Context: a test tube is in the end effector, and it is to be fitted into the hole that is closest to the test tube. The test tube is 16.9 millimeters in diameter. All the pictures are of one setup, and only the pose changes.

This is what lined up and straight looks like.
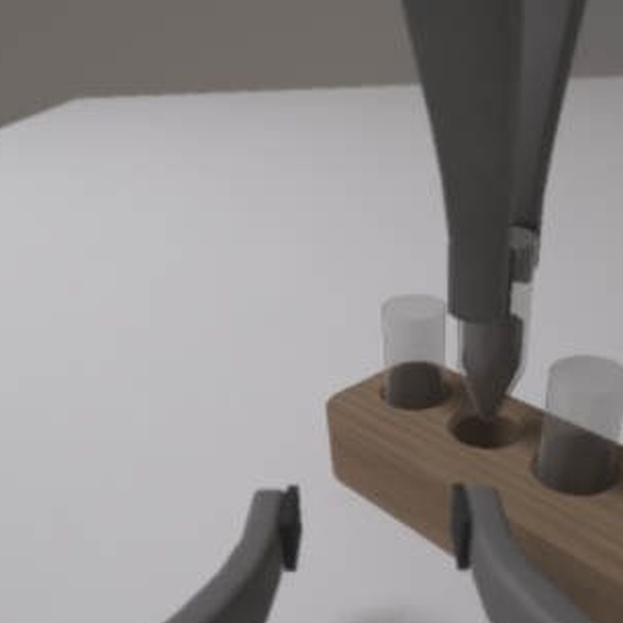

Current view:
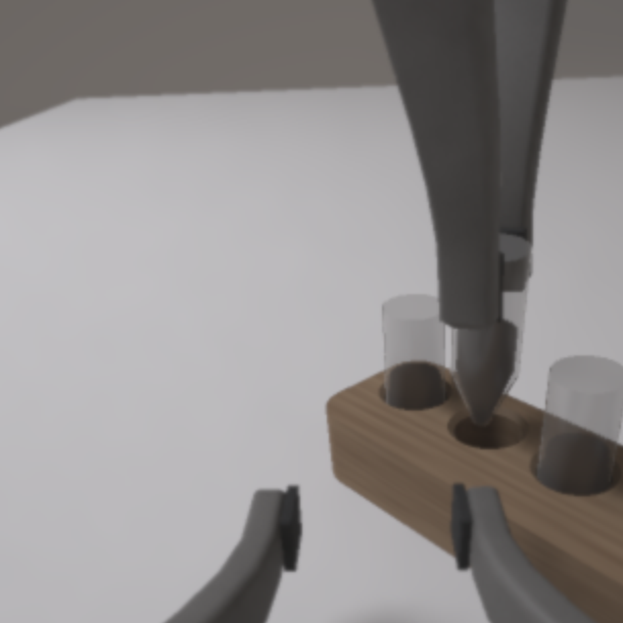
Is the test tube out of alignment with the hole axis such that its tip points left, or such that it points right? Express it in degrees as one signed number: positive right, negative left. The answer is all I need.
-1
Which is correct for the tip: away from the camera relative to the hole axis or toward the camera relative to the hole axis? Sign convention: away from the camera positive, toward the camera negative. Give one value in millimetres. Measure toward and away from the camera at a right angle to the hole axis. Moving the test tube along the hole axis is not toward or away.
0.5
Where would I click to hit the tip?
(481, 421)
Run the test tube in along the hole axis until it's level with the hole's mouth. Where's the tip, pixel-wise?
(481, 425)

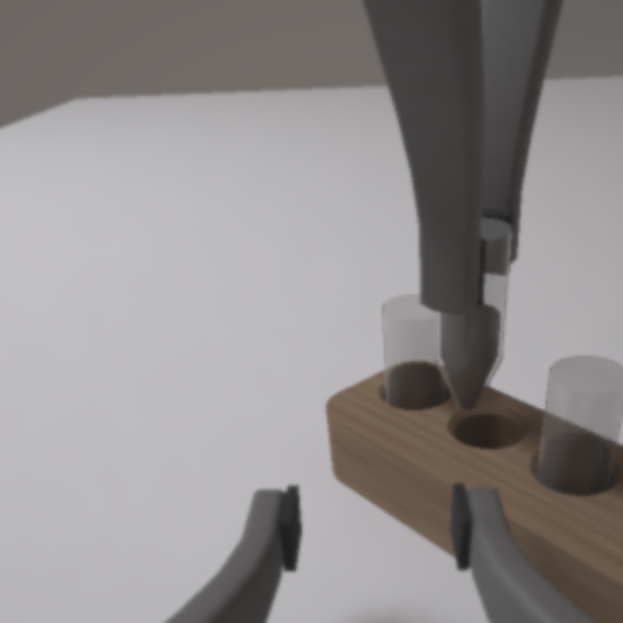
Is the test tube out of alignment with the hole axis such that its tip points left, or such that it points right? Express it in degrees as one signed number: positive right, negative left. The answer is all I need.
0
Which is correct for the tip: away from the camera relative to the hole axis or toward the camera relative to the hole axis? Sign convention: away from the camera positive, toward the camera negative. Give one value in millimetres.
1.9
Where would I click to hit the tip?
(467, 408)
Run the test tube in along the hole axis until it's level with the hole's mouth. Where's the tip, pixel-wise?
(466, 421)

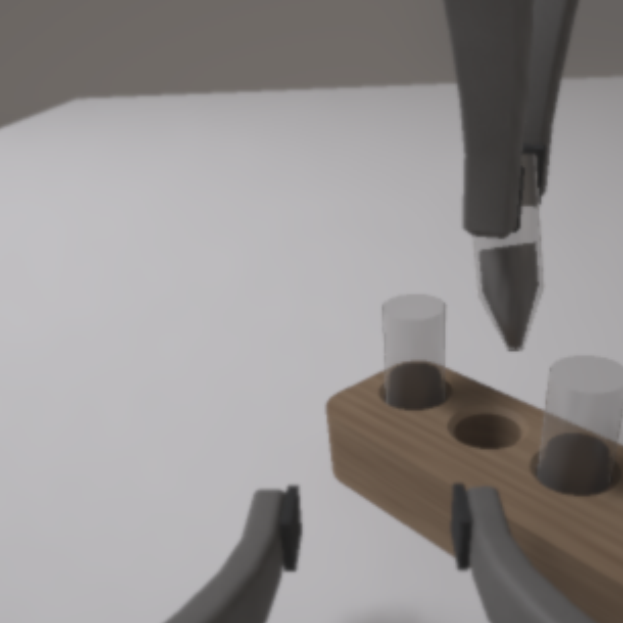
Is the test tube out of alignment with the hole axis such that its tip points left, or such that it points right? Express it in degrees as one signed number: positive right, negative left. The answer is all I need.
8
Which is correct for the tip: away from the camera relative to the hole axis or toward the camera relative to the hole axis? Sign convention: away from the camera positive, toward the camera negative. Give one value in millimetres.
15.6
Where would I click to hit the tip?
(515, 350)
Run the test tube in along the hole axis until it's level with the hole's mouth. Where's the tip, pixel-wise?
(511, 397)

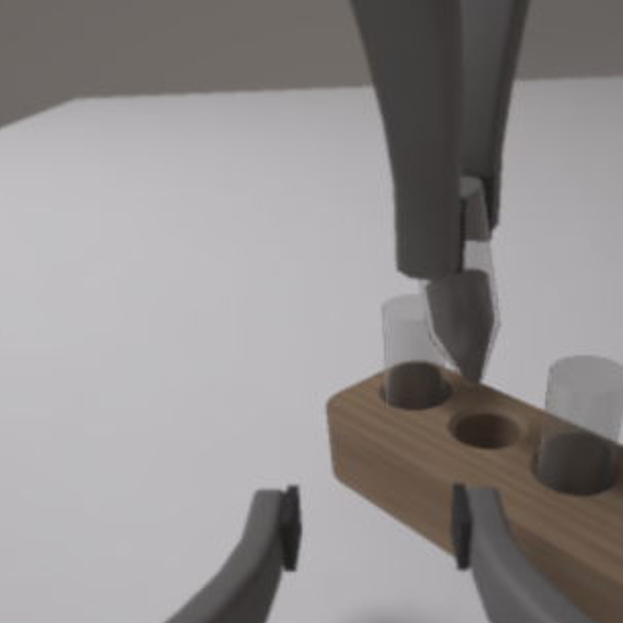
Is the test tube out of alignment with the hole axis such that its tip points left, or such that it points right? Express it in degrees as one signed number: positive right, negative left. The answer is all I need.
10
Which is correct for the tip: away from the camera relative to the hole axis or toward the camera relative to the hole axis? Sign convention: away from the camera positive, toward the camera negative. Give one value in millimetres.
-3.2
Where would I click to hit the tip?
(474, 382)
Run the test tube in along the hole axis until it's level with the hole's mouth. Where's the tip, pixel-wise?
(472, 432)

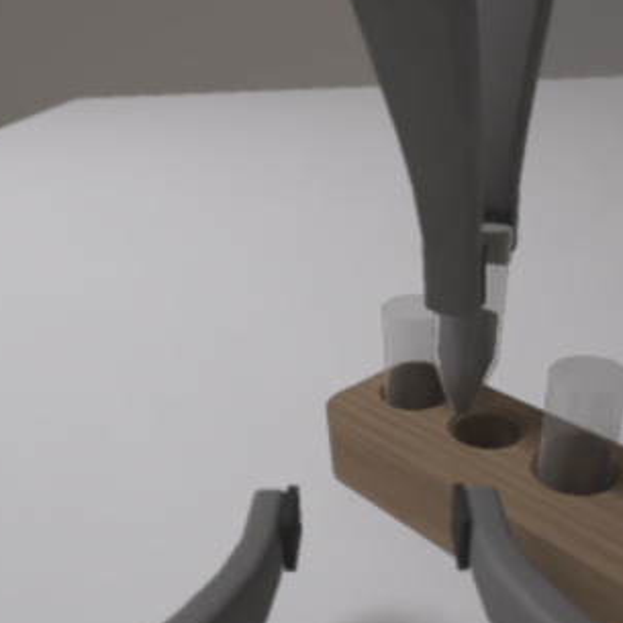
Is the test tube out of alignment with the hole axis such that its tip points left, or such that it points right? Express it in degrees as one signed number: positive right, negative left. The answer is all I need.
-3
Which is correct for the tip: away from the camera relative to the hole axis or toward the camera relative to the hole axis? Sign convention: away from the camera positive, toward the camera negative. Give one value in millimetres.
1.1
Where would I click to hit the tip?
(460, 413)
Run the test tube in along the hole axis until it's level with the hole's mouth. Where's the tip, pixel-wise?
(460, 423)
